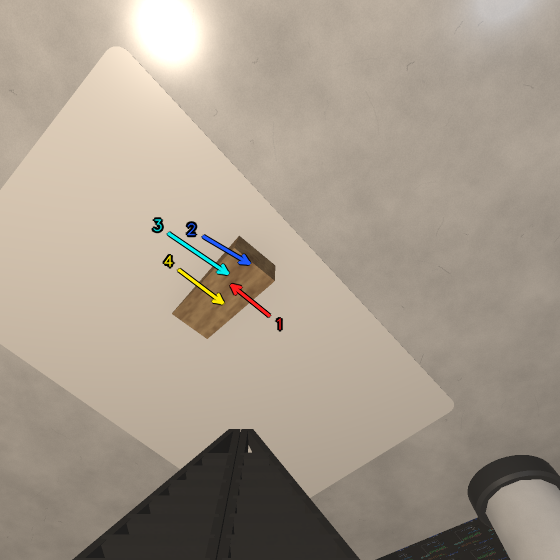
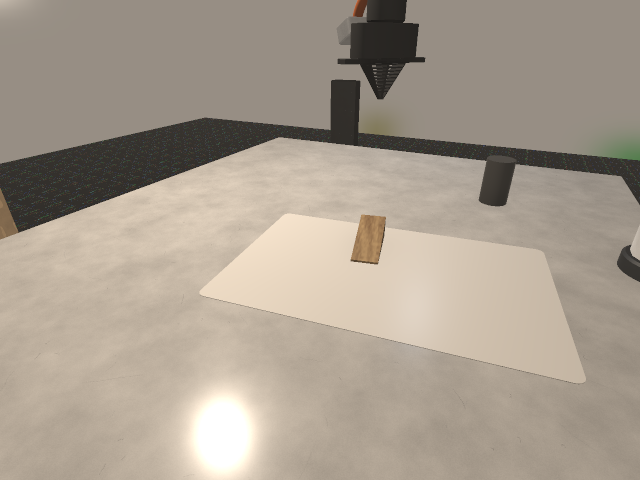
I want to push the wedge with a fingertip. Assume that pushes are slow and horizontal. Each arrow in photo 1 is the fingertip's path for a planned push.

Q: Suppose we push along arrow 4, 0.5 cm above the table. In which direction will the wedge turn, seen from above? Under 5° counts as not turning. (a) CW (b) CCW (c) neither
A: b
